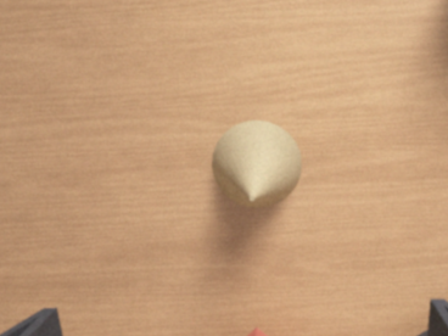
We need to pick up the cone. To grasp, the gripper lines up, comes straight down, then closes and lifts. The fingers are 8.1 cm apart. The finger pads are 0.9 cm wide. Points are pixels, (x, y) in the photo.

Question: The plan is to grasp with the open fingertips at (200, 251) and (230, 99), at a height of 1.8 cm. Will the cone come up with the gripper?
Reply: No.
